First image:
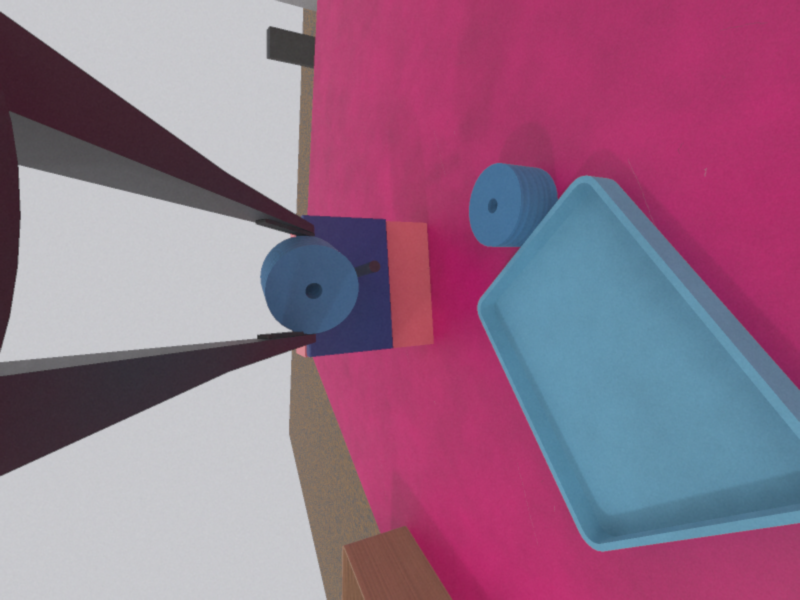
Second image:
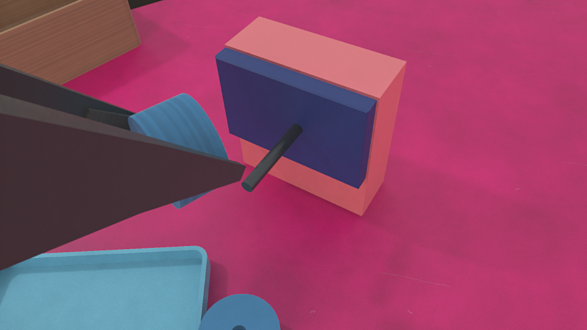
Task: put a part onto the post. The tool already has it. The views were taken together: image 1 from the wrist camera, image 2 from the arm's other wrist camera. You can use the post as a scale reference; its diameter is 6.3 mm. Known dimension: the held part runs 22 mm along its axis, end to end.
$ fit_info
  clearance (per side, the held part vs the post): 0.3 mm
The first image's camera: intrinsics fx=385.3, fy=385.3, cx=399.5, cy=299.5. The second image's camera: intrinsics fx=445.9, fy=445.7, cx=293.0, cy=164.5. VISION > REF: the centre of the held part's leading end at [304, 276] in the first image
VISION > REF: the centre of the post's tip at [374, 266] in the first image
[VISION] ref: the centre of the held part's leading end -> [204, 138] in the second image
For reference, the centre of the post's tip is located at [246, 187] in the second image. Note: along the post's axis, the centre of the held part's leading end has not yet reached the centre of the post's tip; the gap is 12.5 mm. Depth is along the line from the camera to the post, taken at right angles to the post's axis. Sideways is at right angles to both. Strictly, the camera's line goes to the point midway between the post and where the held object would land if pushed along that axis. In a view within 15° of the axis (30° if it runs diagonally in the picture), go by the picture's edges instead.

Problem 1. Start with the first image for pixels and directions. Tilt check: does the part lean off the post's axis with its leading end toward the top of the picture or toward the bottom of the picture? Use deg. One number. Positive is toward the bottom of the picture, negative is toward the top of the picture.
-20

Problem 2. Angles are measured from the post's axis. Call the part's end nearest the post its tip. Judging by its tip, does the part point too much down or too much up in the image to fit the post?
up

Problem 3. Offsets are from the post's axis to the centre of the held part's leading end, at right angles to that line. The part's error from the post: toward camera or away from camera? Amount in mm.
Toward camera, 39.4 mm.
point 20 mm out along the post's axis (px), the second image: [220, 217]
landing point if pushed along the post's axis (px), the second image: [224, 119]
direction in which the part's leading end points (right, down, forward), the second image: [0.79, -0.46, 0.40]
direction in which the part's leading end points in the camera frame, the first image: [-0.40, -0.32, 0.86]
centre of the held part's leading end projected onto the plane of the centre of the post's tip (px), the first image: [299, 279]
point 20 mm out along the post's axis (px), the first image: [389, 261]
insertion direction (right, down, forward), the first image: [-0.42, 0.04, 0.91]
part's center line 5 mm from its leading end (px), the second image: [193, 144]
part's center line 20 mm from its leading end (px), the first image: [313, 289]
